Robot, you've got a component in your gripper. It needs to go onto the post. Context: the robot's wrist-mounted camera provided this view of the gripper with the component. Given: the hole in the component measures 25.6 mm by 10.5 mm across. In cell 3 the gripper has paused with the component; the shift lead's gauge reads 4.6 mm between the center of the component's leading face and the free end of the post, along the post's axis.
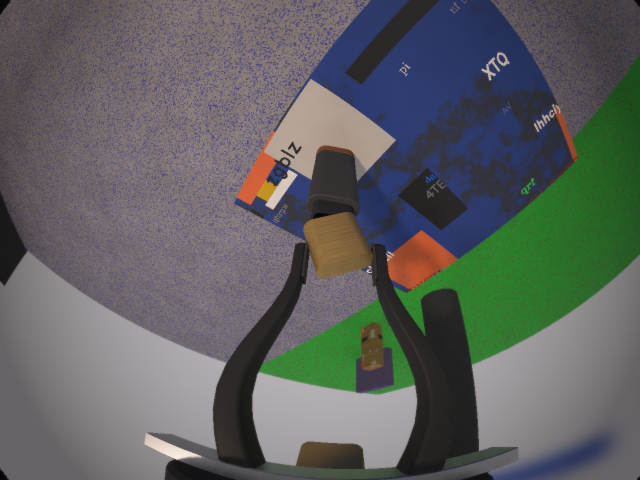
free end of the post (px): (332, 220)
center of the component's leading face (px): (329, 223)
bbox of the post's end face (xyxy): [310, 211, 354, 228]
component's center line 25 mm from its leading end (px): (344, 262)
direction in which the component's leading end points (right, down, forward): [-0.26, -0.76, 0.60]
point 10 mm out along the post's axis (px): (331, 232)
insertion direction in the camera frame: [0.06, -0.70, 0.71]
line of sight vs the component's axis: 50 degrees
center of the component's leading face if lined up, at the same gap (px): (332, 226)
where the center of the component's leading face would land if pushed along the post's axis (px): (329, 218)
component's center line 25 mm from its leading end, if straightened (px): (327, 259)
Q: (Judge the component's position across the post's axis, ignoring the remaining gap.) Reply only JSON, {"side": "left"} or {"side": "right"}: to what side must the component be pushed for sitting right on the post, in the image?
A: {"side": "right"}
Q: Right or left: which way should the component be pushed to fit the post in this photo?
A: It should be pushed to the right.
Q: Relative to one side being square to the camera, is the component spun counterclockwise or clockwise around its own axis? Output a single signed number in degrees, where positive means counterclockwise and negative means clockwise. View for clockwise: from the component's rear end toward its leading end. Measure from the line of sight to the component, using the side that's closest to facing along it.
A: -13
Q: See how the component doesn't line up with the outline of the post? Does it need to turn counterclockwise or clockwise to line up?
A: clockwise
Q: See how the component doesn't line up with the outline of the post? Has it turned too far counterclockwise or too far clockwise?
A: counterclockwise
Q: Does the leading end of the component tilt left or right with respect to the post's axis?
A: left
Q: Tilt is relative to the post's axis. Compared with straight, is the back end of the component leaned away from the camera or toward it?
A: Away from the camera
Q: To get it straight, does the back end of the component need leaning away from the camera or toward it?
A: Toward the camera
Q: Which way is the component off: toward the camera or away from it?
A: Toward the camera, 1 mm.
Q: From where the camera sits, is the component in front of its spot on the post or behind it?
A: in front
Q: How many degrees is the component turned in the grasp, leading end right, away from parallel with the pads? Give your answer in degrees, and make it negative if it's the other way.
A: -19
